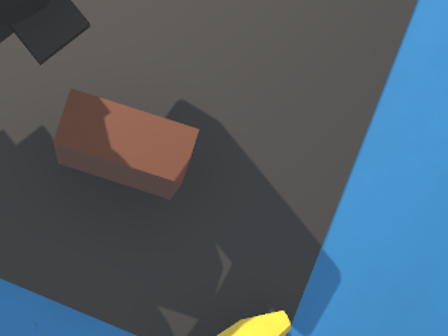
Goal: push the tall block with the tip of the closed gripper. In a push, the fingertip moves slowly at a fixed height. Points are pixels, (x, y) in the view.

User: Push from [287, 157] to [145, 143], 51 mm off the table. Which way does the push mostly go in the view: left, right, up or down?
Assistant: left

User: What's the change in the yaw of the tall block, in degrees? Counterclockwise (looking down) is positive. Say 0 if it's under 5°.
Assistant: 0
